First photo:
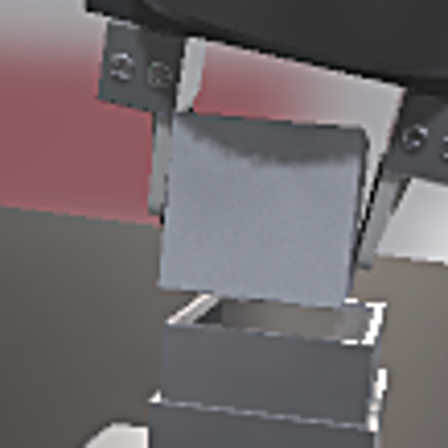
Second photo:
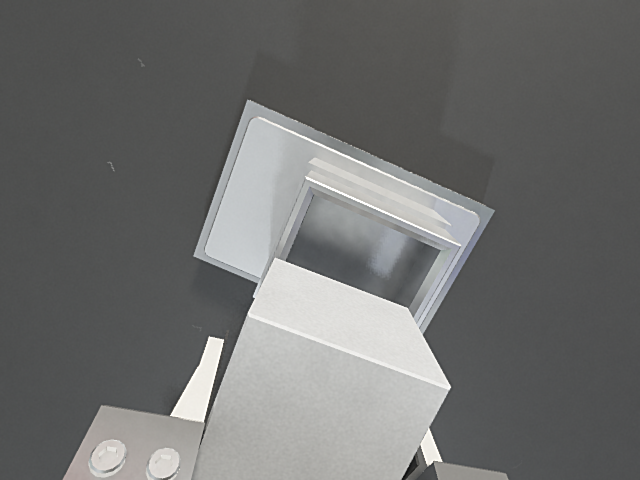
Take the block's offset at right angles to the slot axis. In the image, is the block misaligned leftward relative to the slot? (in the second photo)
Yes
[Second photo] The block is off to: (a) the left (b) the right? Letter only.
a
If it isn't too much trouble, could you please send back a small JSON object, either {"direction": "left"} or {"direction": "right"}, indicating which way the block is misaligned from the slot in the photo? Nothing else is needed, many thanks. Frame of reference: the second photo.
{"direction": "left"}
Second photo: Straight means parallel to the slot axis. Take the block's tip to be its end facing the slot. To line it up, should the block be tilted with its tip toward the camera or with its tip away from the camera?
Tilt it 3° with its tip toward the camera.
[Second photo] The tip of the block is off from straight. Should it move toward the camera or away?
toward
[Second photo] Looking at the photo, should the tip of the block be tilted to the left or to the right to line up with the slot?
To the right.
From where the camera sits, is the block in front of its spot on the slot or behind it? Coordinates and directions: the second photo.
behind
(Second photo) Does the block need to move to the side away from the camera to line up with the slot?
No
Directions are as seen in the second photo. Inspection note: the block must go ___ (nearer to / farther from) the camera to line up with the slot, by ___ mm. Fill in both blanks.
Nearer to, 16 mm
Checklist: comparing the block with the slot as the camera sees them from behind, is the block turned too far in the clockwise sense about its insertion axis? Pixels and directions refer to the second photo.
No
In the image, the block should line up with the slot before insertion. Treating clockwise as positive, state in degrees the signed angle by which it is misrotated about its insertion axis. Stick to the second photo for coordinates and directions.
-2°
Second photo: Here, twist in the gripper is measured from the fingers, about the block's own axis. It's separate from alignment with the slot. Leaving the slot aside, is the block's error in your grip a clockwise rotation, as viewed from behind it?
Yes
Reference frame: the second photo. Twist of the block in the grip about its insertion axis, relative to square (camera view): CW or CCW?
CW
